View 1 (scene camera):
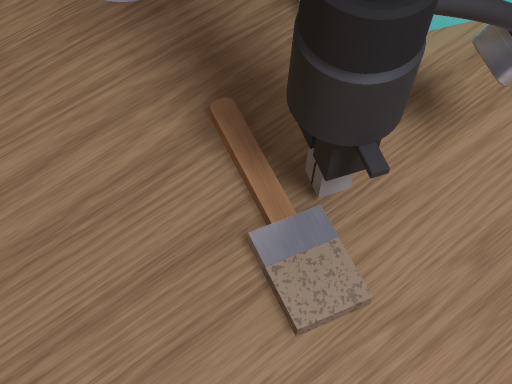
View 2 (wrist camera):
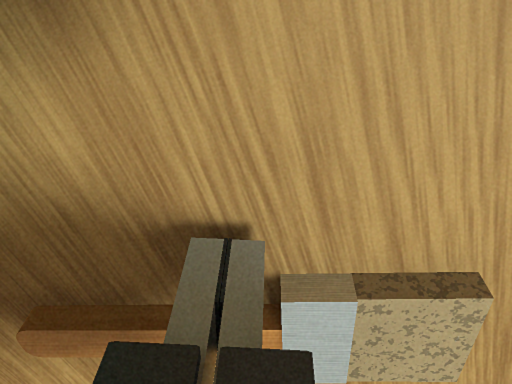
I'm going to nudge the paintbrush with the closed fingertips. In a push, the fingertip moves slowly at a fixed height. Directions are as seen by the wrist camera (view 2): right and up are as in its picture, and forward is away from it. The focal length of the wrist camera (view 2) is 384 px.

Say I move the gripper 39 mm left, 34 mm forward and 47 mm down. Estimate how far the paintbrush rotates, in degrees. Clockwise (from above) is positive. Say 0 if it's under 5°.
-21
